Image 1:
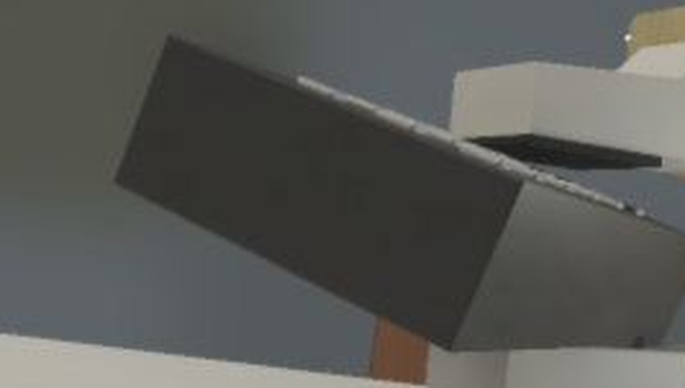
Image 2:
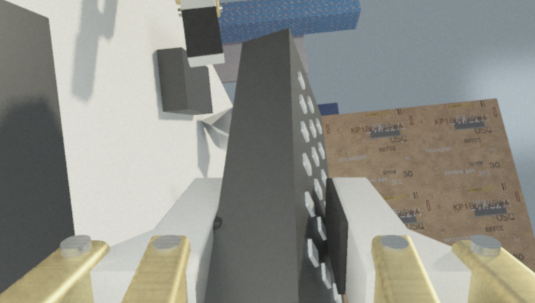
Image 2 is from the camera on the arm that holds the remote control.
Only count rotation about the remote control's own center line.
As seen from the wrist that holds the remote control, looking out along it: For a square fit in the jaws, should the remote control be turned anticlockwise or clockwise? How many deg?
19° clockwise
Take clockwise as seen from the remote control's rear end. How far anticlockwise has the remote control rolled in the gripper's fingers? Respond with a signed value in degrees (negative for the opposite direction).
+19
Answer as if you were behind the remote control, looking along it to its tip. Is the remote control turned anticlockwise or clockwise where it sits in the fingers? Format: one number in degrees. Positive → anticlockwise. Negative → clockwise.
+19
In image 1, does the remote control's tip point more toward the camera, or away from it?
Toward
